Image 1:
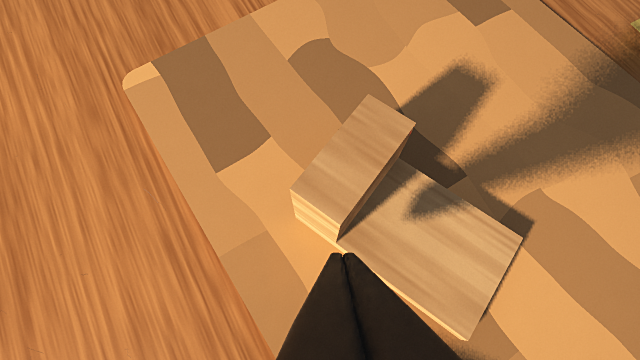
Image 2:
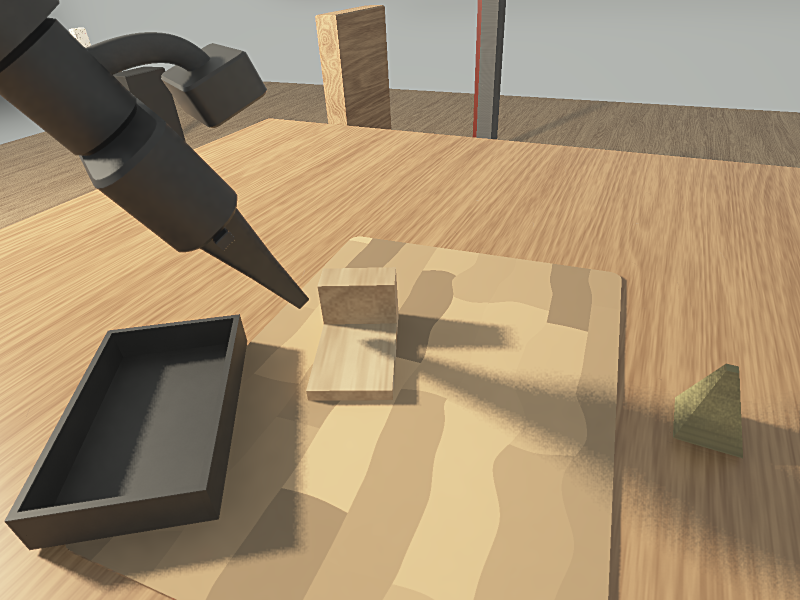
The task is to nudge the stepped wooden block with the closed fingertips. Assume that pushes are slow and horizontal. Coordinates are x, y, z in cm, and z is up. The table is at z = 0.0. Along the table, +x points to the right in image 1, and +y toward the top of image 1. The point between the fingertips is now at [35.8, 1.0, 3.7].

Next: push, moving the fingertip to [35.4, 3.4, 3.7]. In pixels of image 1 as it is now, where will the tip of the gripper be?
[332, 205]

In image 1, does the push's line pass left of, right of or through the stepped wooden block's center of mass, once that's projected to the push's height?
Left of it

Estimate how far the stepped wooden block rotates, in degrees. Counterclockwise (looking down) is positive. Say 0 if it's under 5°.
-13
